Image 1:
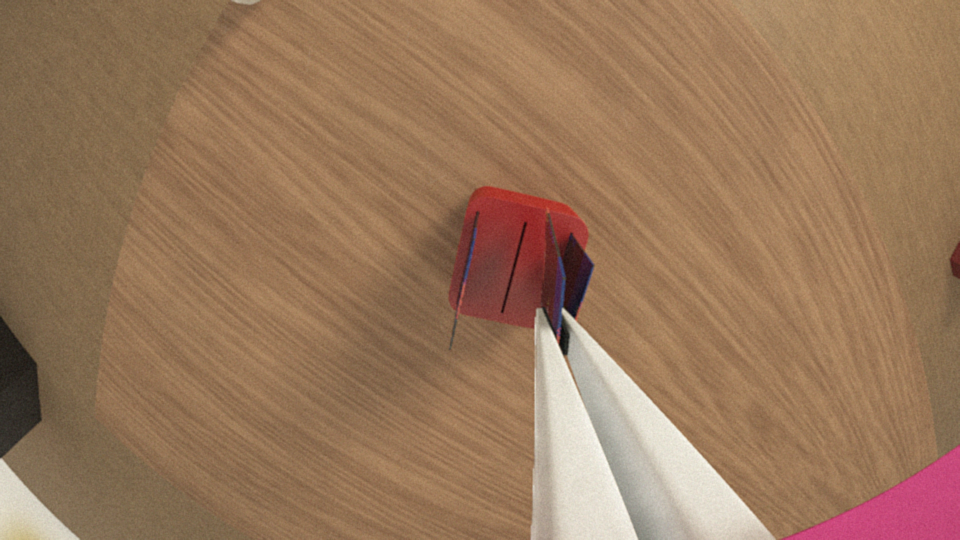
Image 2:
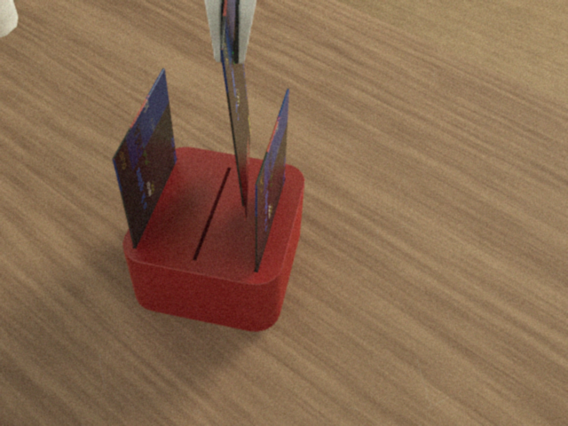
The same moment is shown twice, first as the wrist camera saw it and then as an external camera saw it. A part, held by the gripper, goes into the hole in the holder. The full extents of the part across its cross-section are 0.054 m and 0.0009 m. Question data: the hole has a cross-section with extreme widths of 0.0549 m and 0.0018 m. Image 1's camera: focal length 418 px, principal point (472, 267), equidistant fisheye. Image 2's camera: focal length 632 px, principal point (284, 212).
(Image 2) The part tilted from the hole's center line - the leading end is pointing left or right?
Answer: Right

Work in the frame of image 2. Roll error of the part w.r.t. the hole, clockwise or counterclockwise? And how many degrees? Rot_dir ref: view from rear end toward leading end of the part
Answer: 12° counterclockwise

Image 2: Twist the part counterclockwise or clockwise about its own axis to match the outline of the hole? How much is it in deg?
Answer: 12° clockwise

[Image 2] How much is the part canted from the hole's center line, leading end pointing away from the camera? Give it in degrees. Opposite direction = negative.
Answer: +2

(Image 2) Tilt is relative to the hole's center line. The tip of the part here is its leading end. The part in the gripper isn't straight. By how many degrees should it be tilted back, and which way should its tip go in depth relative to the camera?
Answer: 2°, tip toward the camera

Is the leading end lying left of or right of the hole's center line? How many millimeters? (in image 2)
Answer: 15.8 mm right

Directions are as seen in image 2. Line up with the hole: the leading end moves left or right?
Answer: Left

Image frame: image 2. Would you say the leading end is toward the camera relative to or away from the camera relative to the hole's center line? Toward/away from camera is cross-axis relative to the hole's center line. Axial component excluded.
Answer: Away

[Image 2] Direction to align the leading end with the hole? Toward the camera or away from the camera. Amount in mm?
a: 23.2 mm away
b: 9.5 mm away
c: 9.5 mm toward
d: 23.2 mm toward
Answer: c

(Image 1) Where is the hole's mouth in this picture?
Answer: (513, 269)

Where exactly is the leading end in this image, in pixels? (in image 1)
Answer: (544, 258)

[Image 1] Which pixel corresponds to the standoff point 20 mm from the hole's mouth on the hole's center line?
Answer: (515, 282)

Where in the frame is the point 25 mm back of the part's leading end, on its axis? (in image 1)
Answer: (547, 278)

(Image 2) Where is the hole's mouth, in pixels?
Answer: (213, 210)

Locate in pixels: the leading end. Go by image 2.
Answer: (247, 172)

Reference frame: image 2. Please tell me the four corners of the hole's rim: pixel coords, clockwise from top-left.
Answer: (227, 167), (231, 168), (196, 259), (192, 258)

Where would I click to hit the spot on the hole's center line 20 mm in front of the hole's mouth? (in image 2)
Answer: (210, 179)

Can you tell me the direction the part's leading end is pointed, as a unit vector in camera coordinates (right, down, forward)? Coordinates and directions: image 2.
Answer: [0.04, 0.61, 0.79]

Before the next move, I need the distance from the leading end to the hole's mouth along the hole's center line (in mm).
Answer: 13.3

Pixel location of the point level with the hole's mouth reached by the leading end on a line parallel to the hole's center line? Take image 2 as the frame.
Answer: (248, 193)

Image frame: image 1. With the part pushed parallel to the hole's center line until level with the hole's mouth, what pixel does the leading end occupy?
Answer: (541, 250)
